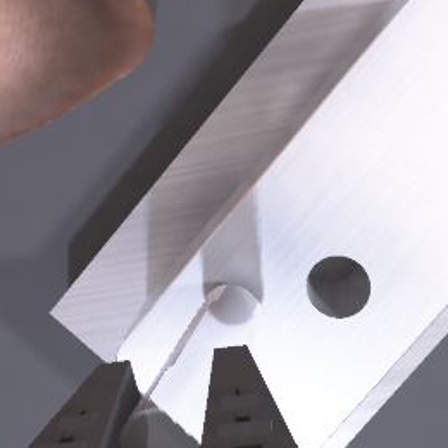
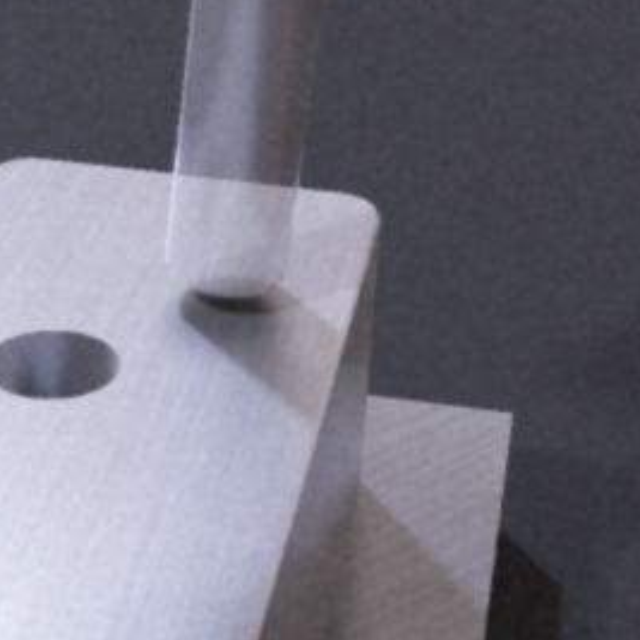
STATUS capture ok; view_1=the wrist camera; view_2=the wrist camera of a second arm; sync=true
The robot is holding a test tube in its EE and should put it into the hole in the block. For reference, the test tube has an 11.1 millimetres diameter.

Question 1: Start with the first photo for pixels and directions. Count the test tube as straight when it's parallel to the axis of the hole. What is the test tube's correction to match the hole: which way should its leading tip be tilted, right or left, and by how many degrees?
Left, 5.3 degrees
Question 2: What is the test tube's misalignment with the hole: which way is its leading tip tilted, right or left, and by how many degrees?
Right, 5.3 degrees
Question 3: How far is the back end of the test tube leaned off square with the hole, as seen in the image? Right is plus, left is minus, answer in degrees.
-5.3°
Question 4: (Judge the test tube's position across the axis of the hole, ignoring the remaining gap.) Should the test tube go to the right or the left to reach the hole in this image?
The right
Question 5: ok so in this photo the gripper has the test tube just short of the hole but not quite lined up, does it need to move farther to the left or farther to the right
farther to the right
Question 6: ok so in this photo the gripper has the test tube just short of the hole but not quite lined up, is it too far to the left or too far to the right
too far to the left
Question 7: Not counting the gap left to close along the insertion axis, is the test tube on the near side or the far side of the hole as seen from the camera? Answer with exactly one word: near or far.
far
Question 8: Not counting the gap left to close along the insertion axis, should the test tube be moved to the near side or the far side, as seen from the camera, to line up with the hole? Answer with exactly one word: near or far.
near
